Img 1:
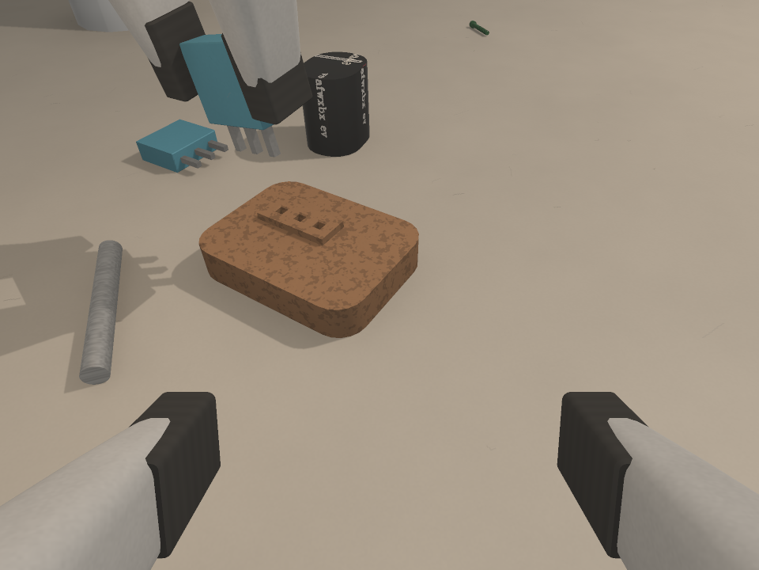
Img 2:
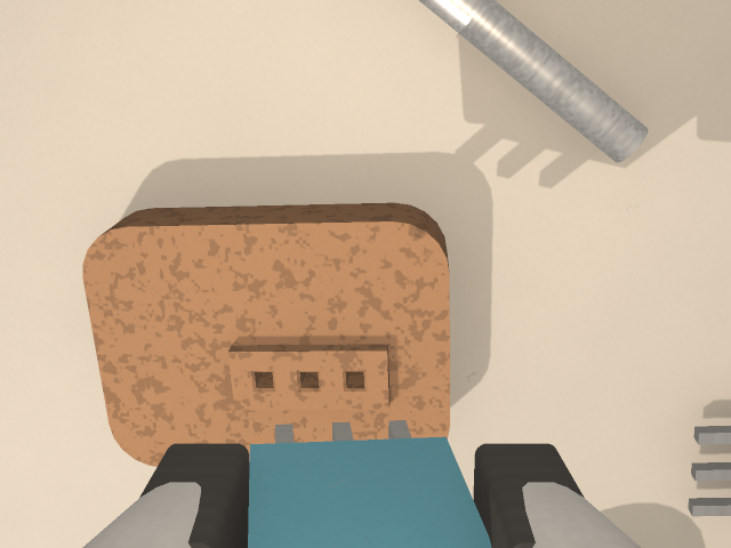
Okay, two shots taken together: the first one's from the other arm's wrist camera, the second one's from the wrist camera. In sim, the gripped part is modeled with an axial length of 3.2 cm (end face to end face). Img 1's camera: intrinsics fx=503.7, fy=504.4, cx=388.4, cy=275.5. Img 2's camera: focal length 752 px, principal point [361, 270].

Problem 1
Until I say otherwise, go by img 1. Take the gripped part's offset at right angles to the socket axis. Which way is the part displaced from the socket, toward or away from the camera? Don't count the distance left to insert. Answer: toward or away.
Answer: away

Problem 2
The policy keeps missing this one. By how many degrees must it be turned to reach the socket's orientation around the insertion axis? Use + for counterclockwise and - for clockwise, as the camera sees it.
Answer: 5°

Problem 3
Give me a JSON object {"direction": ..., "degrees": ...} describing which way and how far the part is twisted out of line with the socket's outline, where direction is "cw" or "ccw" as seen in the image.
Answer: {"direction": "cw", "degrees": 5}

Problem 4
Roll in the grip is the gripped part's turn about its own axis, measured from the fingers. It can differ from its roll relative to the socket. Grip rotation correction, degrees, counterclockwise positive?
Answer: +2°

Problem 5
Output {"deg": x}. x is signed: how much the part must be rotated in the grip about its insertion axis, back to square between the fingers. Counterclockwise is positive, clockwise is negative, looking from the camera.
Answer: {"deg": 2}

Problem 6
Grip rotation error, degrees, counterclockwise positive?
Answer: -2°

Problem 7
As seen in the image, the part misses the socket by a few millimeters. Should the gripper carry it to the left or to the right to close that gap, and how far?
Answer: To the right, 9 mm

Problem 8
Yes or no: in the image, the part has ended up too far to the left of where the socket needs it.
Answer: Yes

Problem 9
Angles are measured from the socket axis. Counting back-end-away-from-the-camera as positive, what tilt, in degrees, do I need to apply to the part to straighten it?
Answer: -9 degrees

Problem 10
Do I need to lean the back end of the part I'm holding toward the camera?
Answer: Yes.

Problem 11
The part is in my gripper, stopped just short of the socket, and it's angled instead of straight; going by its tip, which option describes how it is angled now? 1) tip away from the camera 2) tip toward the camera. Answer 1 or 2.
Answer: 2

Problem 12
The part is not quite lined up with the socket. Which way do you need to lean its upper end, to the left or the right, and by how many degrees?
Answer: To the right, 8°

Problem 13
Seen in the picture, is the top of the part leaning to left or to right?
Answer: left
